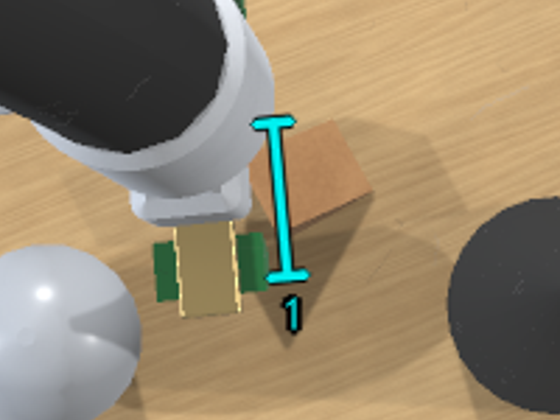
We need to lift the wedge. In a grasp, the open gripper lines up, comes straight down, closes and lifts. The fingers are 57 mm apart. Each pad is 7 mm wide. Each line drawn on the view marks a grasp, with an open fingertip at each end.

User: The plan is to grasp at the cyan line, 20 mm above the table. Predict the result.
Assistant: It's held firmly, and lifts cleanly.
